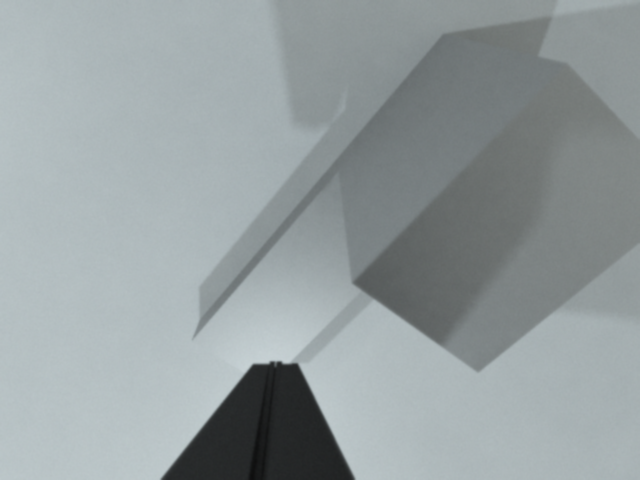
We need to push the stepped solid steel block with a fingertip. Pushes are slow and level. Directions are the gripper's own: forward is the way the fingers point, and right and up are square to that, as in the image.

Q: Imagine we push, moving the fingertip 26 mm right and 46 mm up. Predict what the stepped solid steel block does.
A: It slides, and turns clockwise by about 10° (seen from above).
